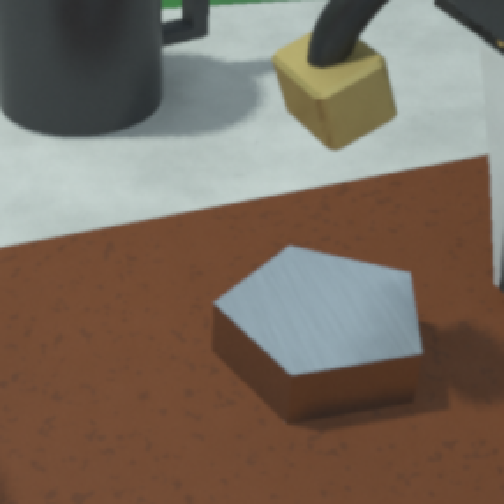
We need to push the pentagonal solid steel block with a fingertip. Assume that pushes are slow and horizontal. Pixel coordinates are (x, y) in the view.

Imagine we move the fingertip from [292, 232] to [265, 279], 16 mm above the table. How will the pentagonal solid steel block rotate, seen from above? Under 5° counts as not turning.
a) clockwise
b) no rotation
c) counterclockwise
c
